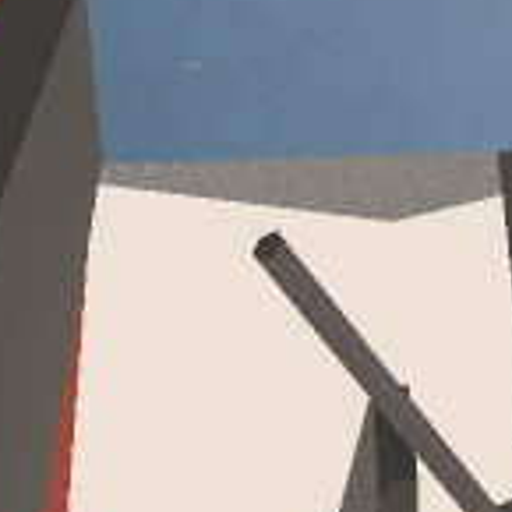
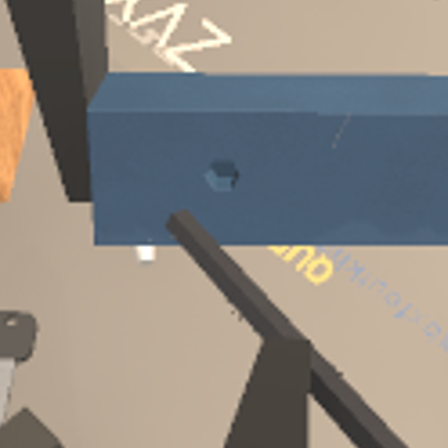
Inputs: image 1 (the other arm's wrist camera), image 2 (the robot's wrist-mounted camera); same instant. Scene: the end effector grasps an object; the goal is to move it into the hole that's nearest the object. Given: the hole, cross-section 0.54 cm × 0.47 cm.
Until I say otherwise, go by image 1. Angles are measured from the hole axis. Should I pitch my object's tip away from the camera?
Yes.

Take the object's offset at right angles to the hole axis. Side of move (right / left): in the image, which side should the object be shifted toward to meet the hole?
Right

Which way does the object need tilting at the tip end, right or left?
Right
